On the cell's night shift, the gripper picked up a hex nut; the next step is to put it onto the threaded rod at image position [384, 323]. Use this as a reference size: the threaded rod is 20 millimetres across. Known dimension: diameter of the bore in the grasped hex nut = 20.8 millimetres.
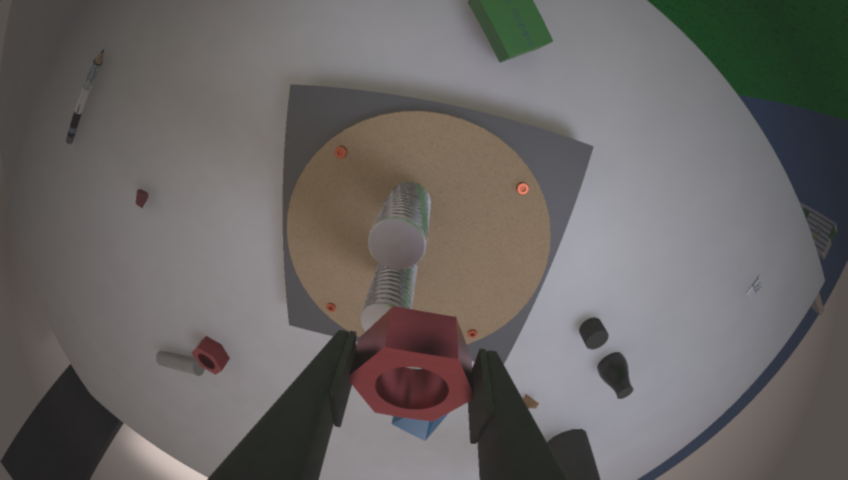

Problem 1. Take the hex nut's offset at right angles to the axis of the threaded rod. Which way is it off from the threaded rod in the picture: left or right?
Right

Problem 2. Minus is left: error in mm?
12.3 mm

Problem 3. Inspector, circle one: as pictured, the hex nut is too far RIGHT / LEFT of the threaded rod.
Right

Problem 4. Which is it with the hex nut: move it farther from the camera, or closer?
Move it farther from the camera, 8.8 mm.

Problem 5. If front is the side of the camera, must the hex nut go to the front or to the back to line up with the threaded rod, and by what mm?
To the back, 8.8 mm.
